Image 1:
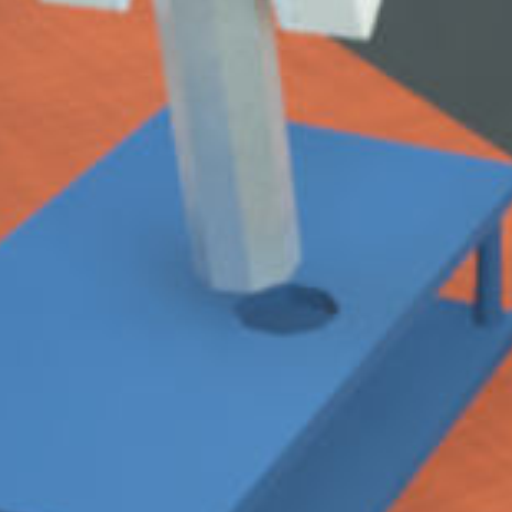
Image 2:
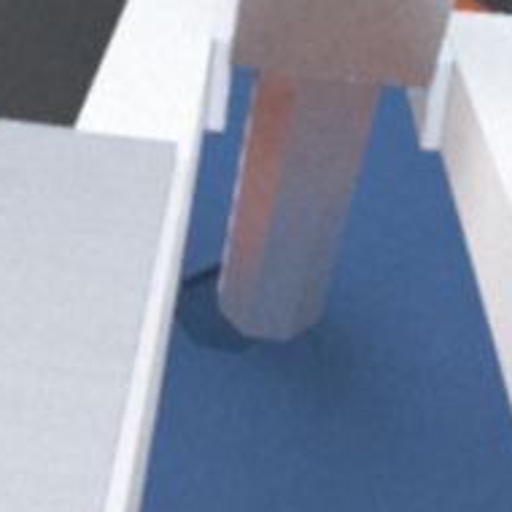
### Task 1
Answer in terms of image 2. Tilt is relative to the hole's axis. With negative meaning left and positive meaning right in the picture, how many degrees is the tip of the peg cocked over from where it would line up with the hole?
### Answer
-2°

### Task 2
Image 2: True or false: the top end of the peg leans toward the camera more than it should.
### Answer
False

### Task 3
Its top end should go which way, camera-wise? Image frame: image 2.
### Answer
Toward the camera.

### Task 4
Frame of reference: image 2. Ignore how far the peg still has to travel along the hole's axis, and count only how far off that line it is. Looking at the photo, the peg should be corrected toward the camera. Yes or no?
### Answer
No

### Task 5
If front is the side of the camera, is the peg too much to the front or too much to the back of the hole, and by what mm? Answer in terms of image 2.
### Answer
Too much to the front, 1.0 mm.

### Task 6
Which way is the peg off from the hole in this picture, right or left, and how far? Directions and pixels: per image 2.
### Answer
Right, 6.5 mm
